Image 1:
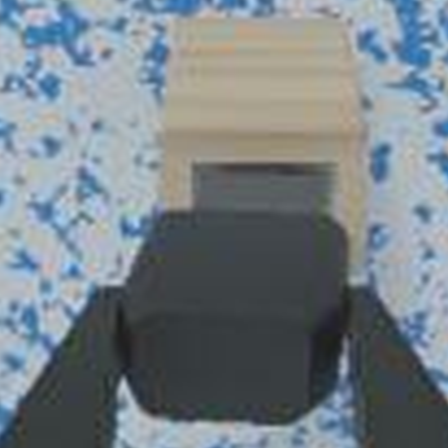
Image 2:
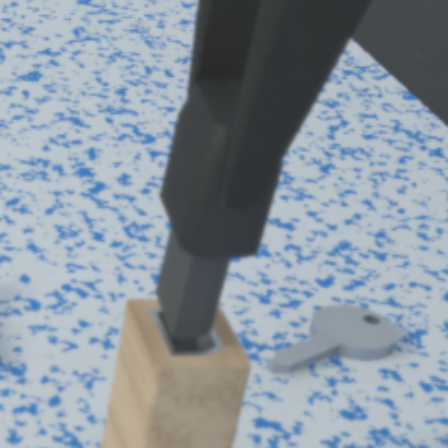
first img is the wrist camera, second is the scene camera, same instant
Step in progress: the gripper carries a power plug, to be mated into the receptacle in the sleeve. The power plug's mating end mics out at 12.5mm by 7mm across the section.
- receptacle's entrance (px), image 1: (263, 206)
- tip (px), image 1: (267, 206)
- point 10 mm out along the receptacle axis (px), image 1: (265, 241)
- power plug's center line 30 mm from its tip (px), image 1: (233, 325)
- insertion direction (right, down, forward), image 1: [0.00, -0.40, 0.91]
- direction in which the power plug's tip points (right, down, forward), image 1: [0.12, -0.41, 0.91]
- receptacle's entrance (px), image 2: (187, 332)
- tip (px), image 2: (183, 316)
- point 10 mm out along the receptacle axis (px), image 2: (198, 278)
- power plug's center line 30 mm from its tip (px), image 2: (225, 157)
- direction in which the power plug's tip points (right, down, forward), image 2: [-0.12, 0.75, 0.65]
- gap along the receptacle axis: 3 mm
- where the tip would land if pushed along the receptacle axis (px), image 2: (180, 331)
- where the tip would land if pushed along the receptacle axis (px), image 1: (267, 196)

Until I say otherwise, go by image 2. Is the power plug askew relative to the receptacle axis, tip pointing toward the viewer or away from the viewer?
away

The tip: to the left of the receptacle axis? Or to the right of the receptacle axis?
left

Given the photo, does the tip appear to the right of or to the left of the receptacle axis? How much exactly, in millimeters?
left, 1 mm

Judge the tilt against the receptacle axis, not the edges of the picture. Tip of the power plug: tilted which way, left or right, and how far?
3° to the left

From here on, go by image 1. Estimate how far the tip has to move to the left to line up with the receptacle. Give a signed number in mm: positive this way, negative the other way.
0
